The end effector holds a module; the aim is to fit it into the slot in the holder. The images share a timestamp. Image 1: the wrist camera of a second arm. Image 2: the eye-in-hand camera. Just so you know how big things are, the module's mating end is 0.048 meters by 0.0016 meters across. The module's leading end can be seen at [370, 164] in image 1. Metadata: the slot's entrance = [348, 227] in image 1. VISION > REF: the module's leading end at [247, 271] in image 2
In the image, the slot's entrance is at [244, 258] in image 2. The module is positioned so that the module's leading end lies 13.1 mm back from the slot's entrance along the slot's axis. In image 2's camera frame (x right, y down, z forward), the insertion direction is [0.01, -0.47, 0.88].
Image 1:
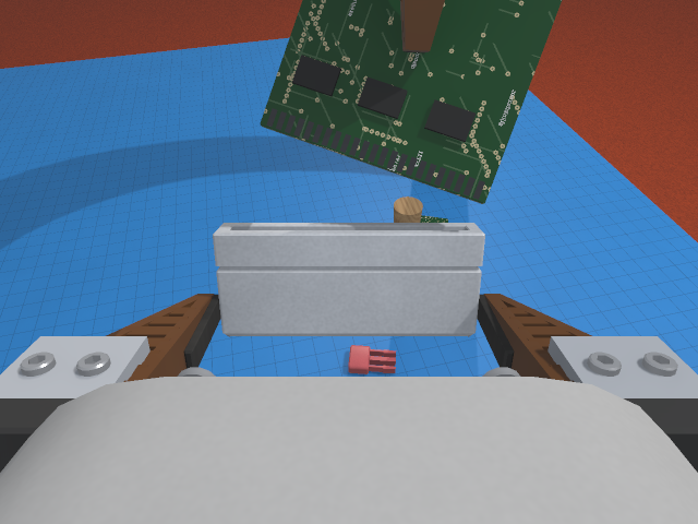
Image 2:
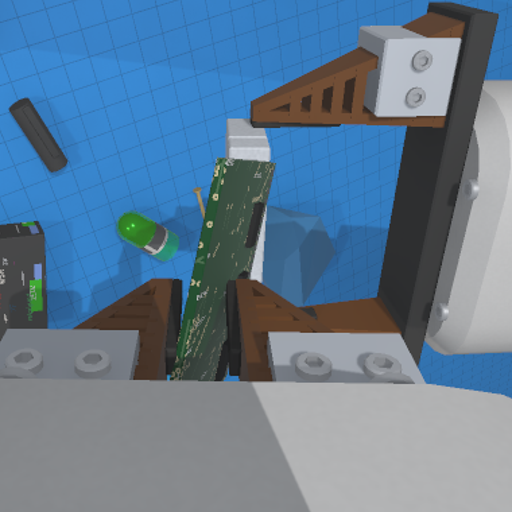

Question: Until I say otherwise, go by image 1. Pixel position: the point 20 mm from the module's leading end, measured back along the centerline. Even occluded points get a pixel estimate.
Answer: [404, 68]

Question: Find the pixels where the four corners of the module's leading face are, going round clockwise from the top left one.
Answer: [261, 125], [482, 203], [481, 203], [263, 127]

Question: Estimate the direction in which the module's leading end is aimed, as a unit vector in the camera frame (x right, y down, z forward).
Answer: [-0.34, 0.94, 0.06]

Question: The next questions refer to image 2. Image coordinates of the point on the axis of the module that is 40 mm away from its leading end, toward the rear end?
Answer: [196, 315]

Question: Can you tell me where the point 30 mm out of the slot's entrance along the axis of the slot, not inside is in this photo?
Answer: [252, 335]

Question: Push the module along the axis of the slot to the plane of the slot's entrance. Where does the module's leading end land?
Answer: [244, 243]

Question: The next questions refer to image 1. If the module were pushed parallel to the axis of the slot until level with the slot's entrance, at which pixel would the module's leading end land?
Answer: [369, 227]

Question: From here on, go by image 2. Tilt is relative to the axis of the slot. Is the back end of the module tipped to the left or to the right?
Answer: left

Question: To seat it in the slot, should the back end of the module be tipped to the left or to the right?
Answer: right

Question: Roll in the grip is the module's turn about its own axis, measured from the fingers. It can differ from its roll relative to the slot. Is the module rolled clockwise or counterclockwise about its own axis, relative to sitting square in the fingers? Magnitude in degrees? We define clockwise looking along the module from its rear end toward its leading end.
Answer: clockwise, 12 degrees

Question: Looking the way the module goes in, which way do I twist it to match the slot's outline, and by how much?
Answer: Counterclockwise, 9°

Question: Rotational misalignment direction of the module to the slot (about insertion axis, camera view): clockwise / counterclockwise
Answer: clockwise

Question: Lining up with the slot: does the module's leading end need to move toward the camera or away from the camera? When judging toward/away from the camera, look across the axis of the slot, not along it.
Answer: away

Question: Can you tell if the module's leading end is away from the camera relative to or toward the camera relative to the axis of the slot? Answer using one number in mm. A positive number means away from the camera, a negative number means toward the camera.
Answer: -4.2

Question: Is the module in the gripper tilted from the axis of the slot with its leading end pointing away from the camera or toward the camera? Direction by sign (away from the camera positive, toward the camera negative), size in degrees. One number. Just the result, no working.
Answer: 23

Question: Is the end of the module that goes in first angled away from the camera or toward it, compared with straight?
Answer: away
